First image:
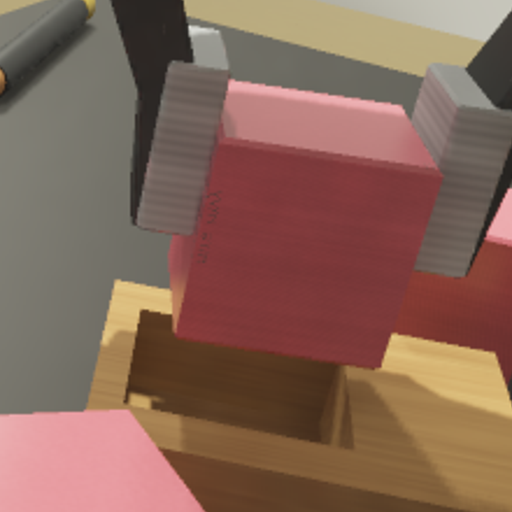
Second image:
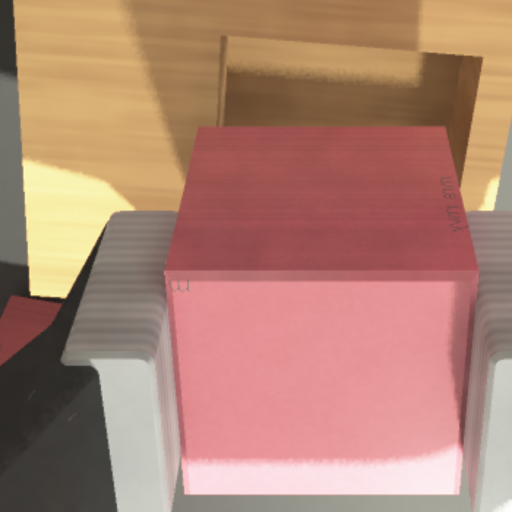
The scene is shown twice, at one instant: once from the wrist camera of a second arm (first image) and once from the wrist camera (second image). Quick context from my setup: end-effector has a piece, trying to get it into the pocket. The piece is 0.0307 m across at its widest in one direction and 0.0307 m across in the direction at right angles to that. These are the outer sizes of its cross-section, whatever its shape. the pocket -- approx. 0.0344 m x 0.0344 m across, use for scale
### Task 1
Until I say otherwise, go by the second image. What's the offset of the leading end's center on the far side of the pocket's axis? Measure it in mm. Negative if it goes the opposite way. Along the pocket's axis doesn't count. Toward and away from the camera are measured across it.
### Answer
4.9
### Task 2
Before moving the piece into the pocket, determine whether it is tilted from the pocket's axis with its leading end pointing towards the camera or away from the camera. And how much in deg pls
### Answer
0°
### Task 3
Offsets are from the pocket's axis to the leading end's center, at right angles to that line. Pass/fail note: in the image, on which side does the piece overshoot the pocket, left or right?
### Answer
Left
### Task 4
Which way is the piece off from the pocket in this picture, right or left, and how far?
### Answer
Left, 2.6 mm
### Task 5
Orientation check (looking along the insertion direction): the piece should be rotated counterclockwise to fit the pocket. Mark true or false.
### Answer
False
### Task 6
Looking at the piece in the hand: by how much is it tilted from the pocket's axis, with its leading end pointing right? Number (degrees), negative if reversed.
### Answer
0
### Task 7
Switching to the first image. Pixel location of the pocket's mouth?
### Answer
(239, 374)
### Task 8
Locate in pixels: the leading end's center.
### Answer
(266, 312)
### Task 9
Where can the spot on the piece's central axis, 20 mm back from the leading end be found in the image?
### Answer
(298, 193)
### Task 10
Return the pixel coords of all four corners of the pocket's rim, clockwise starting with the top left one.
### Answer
(140, 308), (343, 348), (355, 450), (123, 403)
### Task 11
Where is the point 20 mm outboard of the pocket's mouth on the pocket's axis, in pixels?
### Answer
(270, 258)
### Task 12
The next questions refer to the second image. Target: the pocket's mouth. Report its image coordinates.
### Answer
(340, 160)
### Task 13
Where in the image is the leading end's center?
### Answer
(321, 226)
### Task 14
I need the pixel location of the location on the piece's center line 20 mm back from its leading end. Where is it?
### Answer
(321, 324)
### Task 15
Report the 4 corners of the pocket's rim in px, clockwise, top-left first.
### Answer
(220, 35), (483, 56), (445, 271), (211, 253)
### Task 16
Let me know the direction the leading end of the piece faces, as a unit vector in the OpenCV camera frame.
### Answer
[0.00, -0.46, 0.89]
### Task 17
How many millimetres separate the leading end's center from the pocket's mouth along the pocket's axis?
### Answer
8.9 mm
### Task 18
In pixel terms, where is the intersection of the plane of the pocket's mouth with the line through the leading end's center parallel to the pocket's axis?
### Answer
(321, 191)
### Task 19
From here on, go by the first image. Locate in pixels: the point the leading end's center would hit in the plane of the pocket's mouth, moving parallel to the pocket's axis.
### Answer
(252, 362)
